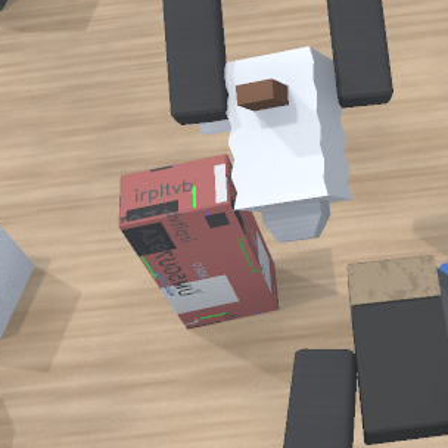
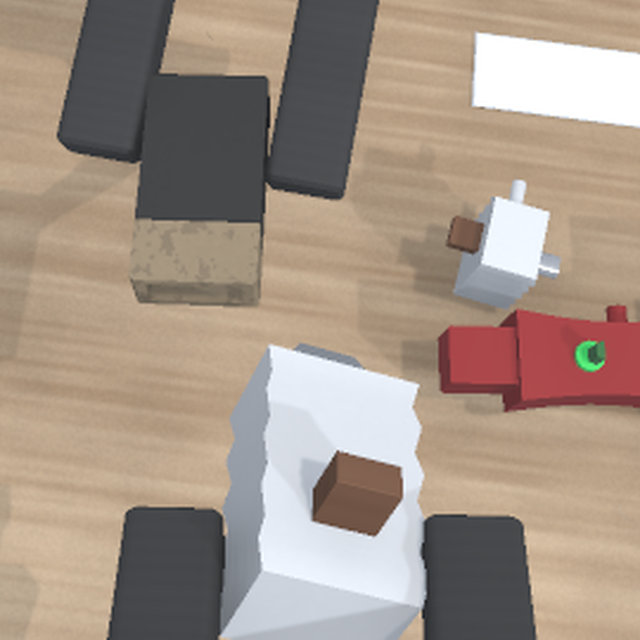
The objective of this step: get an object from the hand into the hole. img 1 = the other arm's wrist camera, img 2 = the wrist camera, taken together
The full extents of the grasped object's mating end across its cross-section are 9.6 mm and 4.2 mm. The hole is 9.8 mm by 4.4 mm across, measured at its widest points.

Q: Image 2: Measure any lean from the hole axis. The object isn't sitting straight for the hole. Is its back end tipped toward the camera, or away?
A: Toward

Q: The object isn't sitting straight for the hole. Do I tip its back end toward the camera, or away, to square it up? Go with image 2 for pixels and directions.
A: Away

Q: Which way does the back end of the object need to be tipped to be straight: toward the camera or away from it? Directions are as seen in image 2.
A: The back end needs to be tipped away from the camera.

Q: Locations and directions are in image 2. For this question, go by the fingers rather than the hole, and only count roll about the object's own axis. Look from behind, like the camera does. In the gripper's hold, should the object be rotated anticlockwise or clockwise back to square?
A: It should be rotated anticlockwise by 20 degrees.

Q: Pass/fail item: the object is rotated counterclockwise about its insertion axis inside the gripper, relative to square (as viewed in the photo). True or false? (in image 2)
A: False

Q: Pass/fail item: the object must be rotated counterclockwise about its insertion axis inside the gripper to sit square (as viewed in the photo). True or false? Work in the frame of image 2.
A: True

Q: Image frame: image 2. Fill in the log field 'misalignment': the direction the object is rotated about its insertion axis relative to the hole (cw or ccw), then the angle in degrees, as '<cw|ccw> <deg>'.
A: cw 20

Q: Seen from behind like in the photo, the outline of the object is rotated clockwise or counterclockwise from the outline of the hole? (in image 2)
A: clockwise

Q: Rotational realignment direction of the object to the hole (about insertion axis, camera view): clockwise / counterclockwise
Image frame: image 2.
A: counterclockwise

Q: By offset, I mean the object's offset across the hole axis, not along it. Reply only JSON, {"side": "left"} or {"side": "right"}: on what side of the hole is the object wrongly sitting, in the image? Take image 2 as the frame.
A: {"side": "right"}

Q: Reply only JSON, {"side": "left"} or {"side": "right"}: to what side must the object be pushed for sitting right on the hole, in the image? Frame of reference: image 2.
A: {"side": "left"}
